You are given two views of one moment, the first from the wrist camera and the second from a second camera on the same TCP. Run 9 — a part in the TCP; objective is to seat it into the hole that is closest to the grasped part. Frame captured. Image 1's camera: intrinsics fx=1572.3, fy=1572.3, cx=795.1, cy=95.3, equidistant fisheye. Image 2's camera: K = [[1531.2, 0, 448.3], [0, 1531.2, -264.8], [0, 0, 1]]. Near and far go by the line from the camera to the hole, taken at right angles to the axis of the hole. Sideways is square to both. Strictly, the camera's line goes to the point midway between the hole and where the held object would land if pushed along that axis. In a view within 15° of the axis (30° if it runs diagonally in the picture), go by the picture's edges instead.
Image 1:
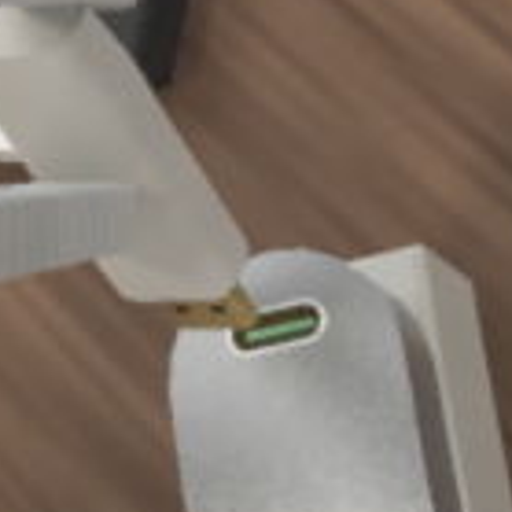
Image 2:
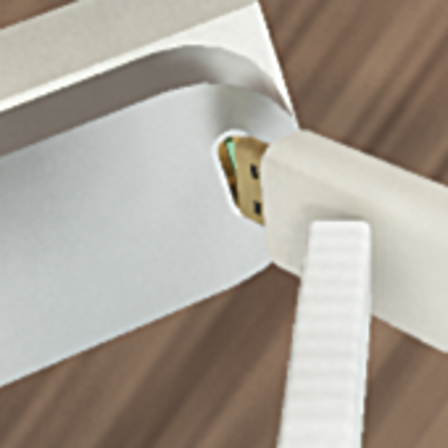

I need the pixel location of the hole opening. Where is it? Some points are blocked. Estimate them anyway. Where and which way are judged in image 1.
x=275, y=327
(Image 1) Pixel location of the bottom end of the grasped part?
x=220, y=320
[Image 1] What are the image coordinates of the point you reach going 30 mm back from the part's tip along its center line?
x=57, y=82
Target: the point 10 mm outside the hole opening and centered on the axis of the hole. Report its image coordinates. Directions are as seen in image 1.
x=230, y=305
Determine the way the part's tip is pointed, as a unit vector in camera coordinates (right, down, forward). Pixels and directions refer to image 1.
[0.17, 0.68, 0.71]
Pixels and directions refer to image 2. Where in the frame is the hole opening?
x=241, y=173
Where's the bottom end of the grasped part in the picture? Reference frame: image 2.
x=246, y=175
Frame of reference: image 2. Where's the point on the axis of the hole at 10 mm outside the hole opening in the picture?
x=261, y=224
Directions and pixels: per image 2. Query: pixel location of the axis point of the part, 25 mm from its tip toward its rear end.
x=419, y=256
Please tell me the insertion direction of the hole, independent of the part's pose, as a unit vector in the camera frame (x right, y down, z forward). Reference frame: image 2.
[-0.32, -0.22, 0.92]
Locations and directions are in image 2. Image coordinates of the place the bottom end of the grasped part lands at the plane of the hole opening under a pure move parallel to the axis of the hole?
x=234, y=148
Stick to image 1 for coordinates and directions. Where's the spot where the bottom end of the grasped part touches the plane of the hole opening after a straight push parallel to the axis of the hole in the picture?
x=246, y=332
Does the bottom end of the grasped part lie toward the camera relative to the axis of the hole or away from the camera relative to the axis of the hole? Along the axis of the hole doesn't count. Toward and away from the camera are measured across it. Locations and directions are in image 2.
toward
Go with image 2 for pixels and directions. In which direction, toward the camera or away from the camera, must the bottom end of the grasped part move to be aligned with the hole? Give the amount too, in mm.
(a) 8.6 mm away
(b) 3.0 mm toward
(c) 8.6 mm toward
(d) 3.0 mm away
d
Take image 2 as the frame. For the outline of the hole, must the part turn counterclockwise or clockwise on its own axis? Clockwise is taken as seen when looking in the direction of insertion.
counterclockwise
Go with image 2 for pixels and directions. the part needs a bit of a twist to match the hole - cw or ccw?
ccw
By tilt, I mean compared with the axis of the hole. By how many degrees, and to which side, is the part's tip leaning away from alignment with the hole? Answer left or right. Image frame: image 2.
25 degrees, left
